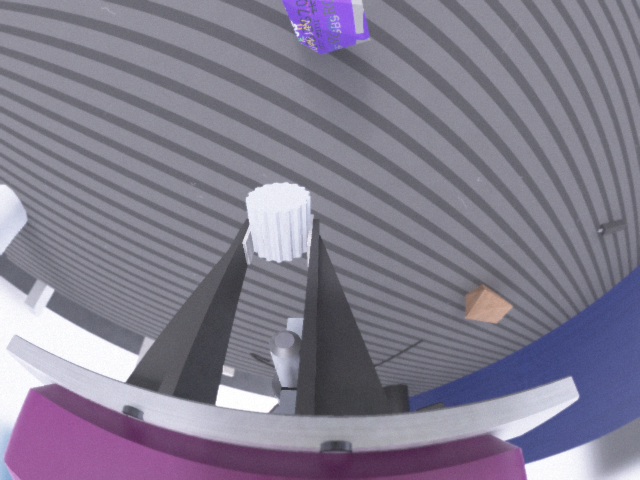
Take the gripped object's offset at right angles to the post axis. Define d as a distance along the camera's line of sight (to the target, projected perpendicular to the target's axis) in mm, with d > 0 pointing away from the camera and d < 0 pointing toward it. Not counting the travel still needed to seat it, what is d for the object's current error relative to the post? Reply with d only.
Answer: 38
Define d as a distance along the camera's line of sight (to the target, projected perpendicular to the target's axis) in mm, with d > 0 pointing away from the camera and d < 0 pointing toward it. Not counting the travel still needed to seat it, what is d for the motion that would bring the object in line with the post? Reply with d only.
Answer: -38
